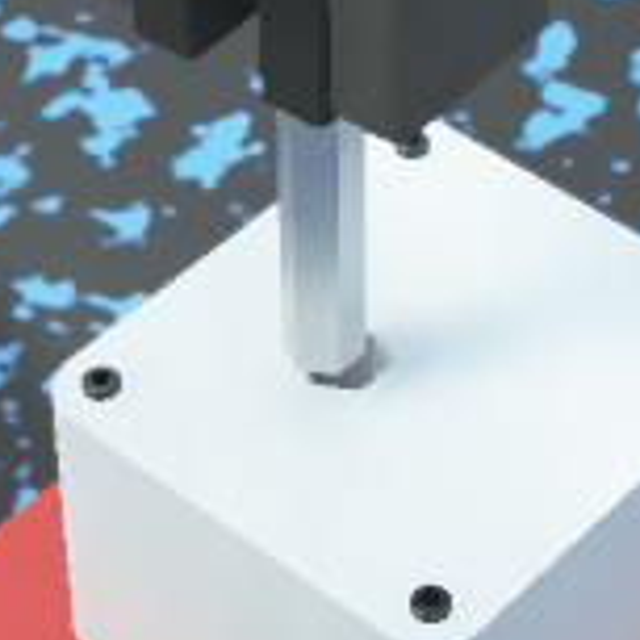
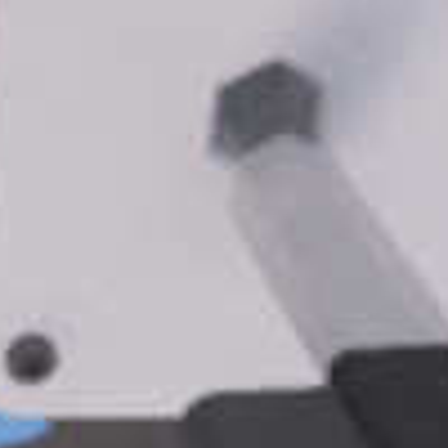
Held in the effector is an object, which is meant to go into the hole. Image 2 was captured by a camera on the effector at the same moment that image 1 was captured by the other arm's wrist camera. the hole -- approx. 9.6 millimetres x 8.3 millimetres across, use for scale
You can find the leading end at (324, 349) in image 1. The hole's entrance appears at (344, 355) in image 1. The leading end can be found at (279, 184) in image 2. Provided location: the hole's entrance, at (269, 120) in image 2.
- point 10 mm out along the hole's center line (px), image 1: (343, 287)
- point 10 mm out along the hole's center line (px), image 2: (305, 174)
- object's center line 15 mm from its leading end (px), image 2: (338, 274)
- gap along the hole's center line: 3.7 mm
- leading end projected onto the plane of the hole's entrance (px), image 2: (267, 164)
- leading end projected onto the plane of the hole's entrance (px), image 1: (324, 374)

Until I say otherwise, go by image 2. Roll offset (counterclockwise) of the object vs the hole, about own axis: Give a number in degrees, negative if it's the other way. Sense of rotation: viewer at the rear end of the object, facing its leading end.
2

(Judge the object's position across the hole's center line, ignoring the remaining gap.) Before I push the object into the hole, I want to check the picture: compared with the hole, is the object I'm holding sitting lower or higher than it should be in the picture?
lower

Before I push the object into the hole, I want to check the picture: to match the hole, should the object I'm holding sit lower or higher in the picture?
higher

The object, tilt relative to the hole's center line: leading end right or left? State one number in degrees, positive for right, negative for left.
0

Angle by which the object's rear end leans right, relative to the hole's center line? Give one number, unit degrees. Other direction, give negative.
0

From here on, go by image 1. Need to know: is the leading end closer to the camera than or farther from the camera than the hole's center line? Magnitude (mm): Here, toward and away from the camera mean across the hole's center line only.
2.9 mm closer

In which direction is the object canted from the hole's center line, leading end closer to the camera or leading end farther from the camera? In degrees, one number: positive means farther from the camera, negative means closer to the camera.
0
